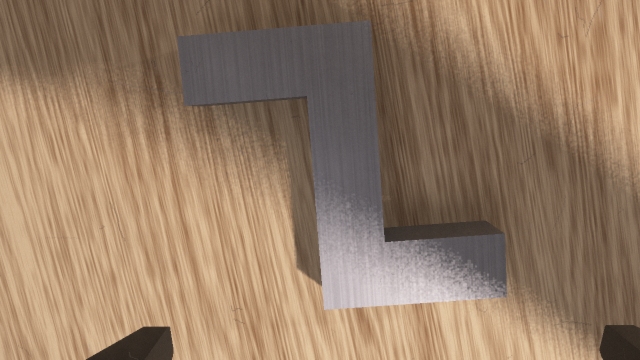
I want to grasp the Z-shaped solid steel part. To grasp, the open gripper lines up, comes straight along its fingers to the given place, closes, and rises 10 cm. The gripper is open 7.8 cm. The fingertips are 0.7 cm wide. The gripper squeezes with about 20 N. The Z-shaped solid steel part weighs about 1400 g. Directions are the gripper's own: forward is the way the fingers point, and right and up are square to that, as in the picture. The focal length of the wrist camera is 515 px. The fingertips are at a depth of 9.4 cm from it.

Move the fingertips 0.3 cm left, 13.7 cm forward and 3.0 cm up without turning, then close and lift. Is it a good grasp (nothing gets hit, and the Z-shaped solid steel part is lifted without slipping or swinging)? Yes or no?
No
